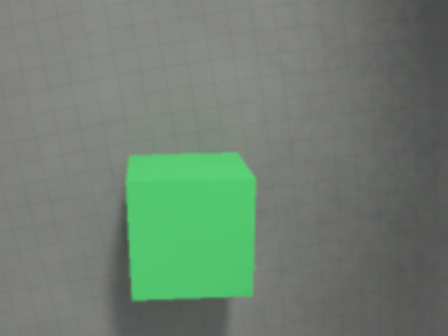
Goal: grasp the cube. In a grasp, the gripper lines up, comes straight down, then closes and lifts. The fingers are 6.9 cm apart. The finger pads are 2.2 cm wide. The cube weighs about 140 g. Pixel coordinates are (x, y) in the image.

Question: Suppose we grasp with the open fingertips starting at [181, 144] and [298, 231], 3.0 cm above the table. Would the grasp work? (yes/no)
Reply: no
